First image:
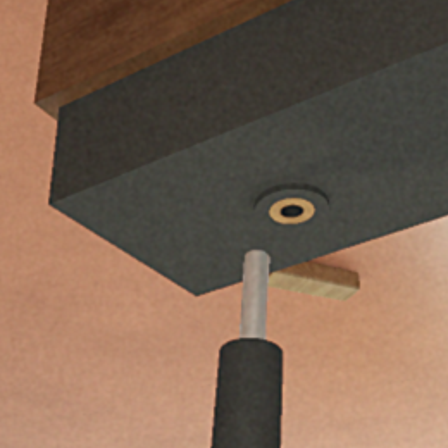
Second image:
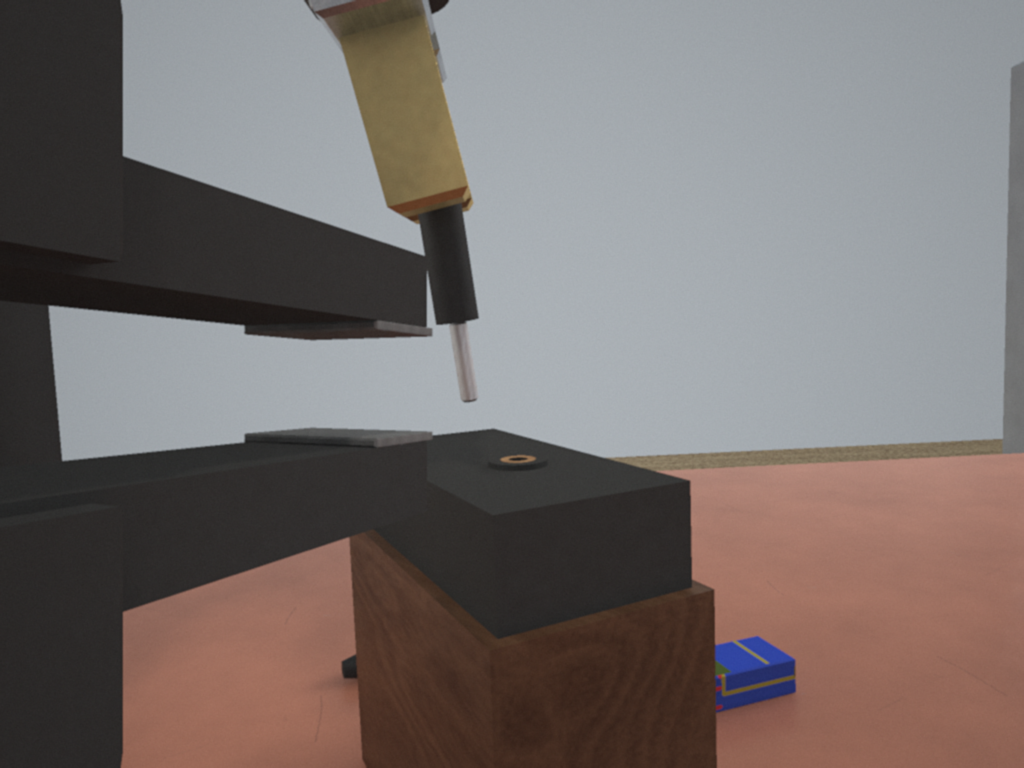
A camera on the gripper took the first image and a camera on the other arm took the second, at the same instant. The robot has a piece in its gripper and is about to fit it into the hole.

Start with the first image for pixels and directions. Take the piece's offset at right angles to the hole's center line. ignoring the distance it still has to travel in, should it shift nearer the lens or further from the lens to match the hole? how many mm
further from the lens, 10.3 mm

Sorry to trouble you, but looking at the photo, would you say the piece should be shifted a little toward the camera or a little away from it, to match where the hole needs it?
away

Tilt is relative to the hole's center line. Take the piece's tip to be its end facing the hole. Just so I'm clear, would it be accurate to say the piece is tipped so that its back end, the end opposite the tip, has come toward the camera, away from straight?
Yes

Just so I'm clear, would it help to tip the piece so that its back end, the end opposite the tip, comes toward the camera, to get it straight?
No

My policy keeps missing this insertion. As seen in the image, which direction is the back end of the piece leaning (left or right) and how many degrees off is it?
Left, 5 degrees

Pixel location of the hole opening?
(292, 211)

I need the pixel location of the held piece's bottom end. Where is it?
(257, 254)

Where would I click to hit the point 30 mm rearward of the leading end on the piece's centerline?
(247, 430)

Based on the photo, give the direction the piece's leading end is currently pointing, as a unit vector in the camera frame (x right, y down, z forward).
[-0.02, -0.83, 0.56]

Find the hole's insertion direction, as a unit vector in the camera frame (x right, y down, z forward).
[-0.11, -0.88, 0.47]

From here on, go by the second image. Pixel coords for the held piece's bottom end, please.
(470, 401)

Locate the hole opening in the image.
(518, 459)

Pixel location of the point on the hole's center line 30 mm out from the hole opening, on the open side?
(513, 331)

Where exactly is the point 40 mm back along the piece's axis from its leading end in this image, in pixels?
(441, 219)

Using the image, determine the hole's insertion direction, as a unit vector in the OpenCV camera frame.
[0.04, 1.00, 0.08]

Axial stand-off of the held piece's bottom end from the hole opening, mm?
14.9 mm

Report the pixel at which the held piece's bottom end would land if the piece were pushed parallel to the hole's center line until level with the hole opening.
(472, 466)

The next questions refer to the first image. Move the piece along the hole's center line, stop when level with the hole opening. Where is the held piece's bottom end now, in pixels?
(253, 180)

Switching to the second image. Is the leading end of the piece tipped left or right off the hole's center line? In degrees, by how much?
right, 6°

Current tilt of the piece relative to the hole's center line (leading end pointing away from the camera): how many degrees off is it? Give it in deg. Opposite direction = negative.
5

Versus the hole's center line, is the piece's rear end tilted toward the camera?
yes
